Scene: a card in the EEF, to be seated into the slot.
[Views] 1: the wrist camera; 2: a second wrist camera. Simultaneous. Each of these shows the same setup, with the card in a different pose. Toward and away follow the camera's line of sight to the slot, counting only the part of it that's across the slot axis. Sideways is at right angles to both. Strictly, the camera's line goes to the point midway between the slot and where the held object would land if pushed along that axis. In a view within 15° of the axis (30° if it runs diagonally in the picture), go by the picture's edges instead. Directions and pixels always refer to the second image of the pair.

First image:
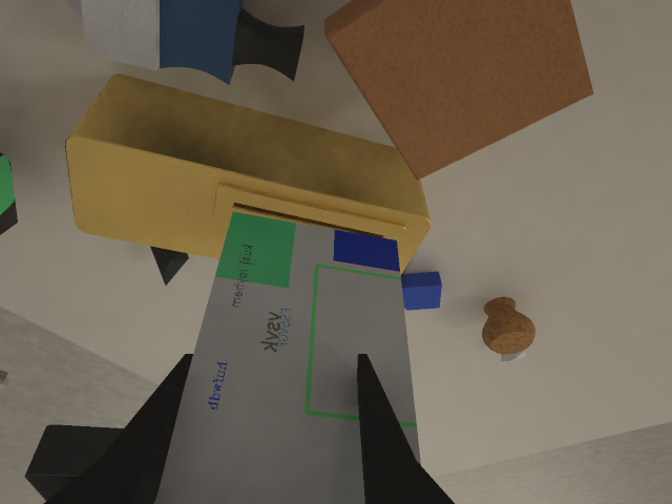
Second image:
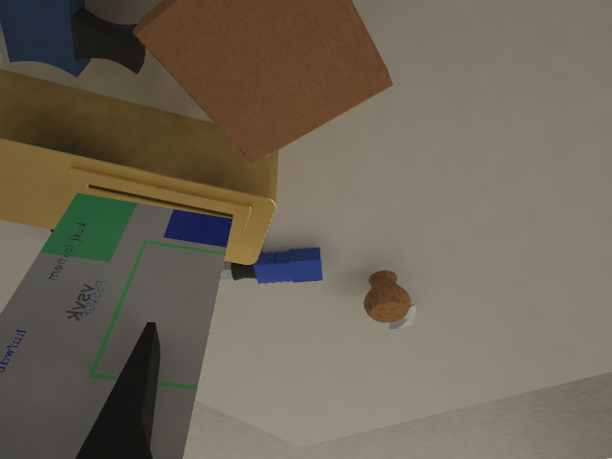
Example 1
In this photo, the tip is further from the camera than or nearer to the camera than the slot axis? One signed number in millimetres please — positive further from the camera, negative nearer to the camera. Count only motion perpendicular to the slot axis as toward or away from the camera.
-8.3
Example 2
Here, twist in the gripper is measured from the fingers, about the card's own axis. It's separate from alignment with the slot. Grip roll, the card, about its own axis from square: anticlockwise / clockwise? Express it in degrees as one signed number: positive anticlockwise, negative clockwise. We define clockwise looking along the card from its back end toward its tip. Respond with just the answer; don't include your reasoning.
-12
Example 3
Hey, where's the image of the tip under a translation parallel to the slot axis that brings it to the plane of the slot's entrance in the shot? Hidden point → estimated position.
[164, 186]
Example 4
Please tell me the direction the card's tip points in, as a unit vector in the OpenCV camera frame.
[0.02, -0.71, 0.71]
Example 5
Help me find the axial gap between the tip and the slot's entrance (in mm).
11.4

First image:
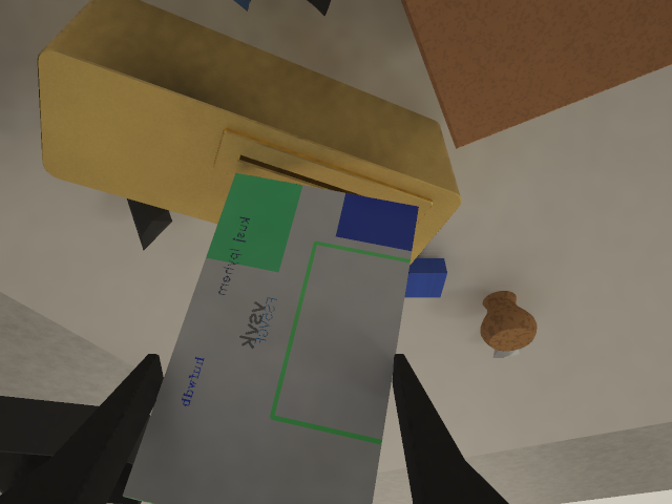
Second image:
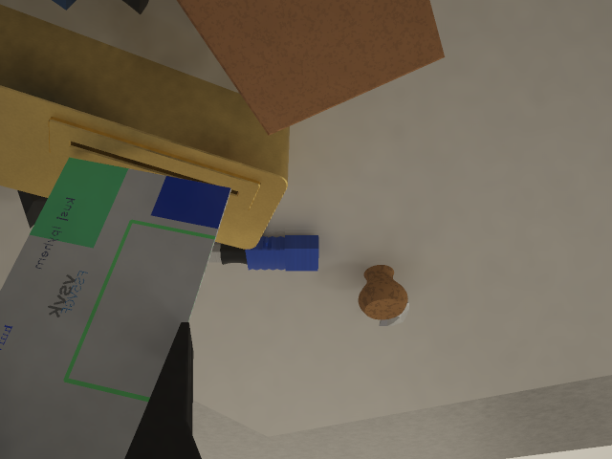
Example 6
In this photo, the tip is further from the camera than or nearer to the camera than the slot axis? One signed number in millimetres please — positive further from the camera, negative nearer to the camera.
-3.7
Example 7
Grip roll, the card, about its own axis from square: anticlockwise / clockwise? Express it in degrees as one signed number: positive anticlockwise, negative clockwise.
0
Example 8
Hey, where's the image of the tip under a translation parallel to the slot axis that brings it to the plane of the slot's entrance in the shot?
[154, 160]
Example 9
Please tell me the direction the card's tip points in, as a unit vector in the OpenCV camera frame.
[0.21, -0.90, 0.39]
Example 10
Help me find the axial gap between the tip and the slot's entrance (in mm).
6.5

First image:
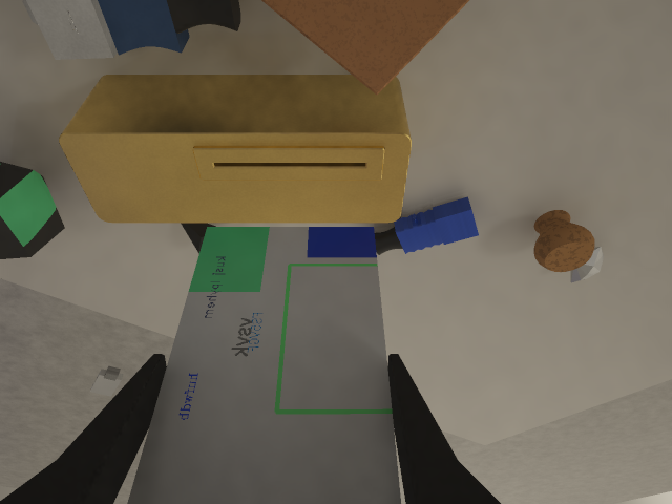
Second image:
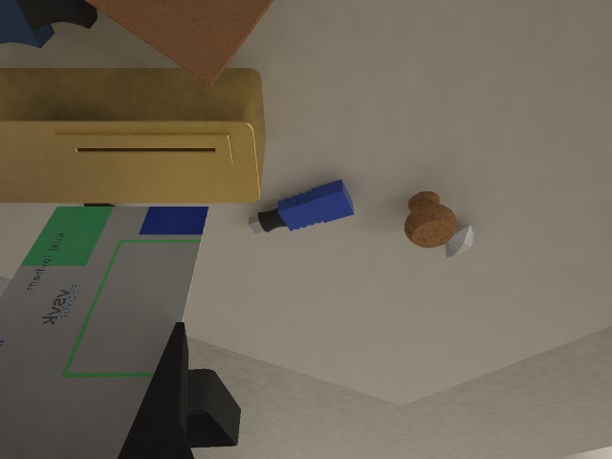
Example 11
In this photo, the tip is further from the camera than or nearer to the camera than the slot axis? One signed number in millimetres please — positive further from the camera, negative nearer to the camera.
2.1
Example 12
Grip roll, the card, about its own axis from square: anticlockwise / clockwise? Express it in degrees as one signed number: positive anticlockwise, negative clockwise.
0
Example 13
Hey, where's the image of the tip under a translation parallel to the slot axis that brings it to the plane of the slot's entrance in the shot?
[152, 157]
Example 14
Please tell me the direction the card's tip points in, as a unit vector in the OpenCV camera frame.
[0.00, -0.71, 0.71]
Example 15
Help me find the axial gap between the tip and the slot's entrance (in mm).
28.2
